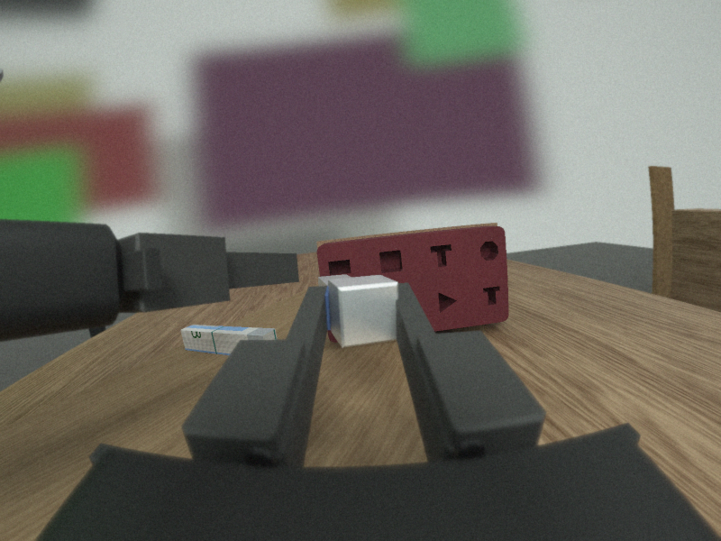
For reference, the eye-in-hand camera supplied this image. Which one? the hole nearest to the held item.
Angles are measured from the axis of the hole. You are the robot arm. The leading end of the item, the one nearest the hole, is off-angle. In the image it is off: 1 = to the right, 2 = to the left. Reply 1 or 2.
2
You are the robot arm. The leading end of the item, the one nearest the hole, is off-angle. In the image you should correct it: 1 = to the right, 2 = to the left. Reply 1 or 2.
1
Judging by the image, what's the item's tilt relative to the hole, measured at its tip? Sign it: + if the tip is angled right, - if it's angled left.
-16°
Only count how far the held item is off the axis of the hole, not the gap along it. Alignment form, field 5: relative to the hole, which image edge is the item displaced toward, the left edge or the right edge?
Right edge
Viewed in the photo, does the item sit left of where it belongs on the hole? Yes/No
No
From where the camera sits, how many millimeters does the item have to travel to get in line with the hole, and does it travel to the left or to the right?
1.6 mm, to the left
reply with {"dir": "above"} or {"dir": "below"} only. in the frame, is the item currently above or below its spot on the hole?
{"dir": "above"}
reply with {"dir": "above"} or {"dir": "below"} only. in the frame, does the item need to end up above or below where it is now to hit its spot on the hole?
{"dir": "below"}
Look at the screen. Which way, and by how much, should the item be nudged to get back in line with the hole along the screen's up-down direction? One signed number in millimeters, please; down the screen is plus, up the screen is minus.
+1.7 mm
